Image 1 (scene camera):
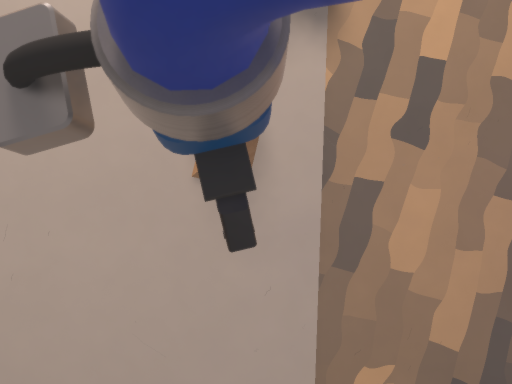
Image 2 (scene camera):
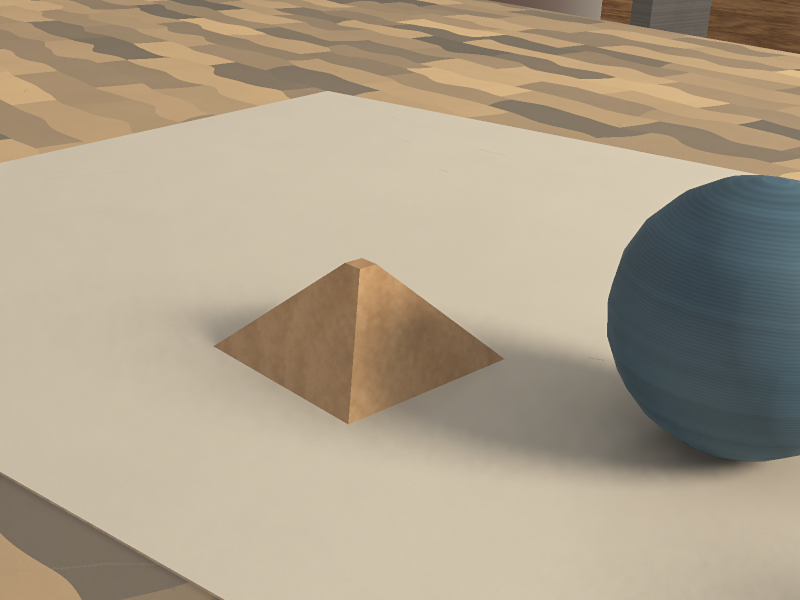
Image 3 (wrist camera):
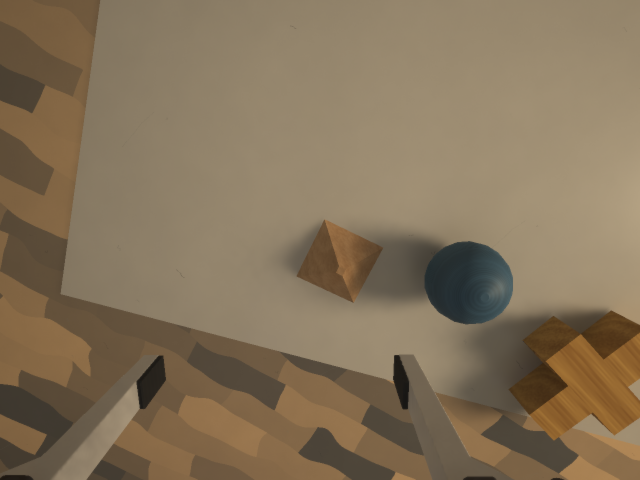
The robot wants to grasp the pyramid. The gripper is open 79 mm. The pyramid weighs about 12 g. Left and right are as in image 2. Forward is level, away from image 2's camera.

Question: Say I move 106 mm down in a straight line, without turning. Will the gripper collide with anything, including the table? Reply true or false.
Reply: false
